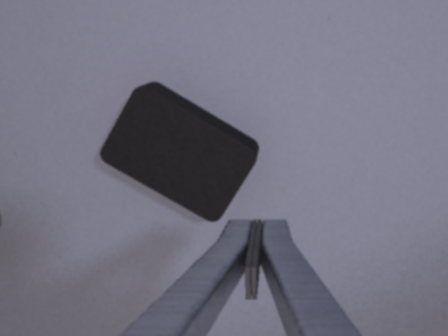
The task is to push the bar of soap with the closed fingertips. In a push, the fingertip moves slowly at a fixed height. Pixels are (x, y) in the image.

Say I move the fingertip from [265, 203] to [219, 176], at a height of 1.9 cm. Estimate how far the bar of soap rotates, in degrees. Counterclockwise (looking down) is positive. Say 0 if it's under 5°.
0
